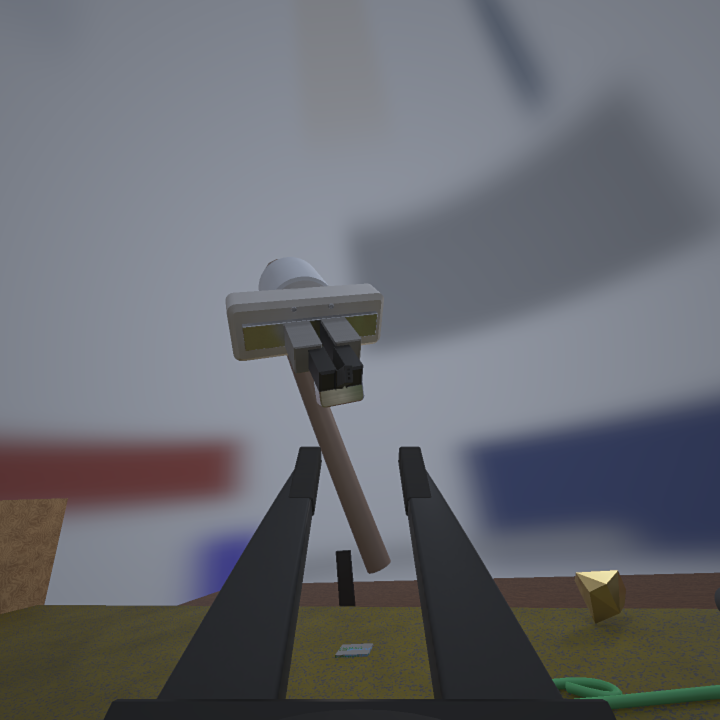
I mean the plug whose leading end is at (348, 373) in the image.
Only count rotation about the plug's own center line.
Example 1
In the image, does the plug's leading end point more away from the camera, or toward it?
Toward
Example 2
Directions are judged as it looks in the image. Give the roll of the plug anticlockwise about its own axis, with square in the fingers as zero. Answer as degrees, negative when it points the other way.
-9
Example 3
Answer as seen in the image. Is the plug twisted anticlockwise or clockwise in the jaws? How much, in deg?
9 deg clockwise
